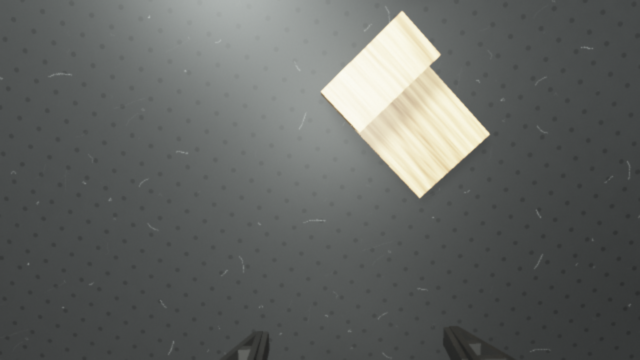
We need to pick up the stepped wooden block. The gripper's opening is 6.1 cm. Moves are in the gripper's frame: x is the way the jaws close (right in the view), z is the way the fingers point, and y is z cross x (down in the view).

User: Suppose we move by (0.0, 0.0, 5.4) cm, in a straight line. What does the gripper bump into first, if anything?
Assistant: Nothing

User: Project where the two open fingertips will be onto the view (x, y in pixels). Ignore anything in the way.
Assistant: (283, 276) and (409, 273)

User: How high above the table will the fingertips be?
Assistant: 4.8 cm
